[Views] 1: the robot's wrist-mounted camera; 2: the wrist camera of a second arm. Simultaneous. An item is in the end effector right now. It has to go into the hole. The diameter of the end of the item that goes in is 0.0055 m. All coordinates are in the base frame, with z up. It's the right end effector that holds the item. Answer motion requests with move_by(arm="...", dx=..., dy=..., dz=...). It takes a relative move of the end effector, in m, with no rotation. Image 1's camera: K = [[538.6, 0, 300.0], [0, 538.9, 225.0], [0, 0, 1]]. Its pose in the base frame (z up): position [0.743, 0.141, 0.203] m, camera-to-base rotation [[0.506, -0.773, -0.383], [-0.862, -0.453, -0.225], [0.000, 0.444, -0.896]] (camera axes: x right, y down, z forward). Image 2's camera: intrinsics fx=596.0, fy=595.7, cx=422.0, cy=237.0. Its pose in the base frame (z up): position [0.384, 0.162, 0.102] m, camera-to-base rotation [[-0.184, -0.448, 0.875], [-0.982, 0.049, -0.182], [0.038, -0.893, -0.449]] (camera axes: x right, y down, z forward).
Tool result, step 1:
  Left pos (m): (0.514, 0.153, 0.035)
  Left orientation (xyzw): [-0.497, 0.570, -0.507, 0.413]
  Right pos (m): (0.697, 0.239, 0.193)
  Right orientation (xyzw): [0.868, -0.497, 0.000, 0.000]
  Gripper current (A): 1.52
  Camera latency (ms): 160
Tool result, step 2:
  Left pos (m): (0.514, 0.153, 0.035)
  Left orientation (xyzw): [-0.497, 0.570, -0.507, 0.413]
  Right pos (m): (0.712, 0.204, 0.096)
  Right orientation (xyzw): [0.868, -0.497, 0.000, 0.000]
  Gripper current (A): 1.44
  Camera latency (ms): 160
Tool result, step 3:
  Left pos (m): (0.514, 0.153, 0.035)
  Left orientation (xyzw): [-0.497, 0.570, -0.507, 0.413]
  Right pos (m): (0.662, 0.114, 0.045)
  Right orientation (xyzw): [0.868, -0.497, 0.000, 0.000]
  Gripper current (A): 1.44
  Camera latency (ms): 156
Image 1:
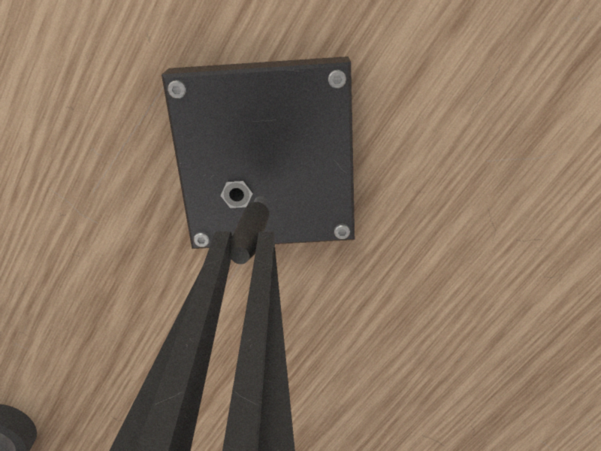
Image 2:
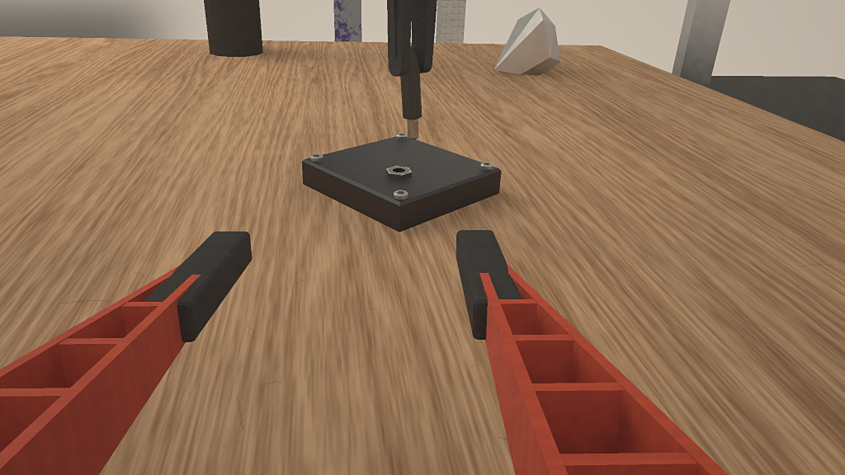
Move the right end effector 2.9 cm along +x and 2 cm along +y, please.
move_by(arm="right", dx=0.029, dy=0.020, dz=0.000)

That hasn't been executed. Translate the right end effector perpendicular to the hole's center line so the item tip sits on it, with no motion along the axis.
move_by(arm="right", dx=-0.008, dy=0.008, dz=0.000)

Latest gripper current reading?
1.44 A
